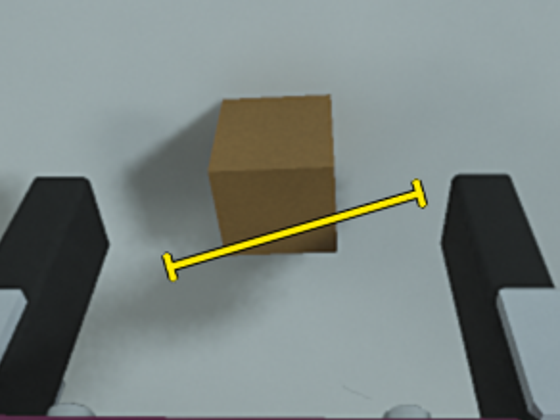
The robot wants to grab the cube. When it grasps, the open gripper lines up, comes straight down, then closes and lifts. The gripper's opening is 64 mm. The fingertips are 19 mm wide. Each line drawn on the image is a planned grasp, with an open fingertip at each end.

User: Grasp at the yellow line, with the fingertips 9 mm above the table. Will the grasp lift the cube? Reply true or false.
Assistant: false
